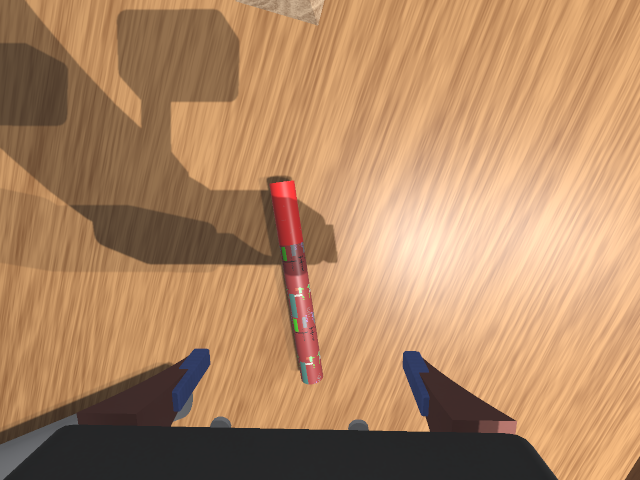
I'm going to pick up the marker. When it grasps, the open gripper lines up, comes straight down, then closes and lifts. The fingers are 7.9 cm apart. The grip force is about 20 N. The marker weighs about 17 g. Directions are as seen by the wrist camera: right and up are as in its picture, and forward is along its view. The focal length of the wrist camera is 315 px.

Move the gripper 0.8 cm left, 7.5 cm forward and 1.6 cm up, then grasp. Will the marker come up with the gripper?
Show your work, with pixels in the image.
Open fingertips: [237, 290] and [359, 291]
Their height above the table: 1.9 cm
Way in: clear.
Between the pads: nothing. They close 0.3 cm short of it.
Answer: No
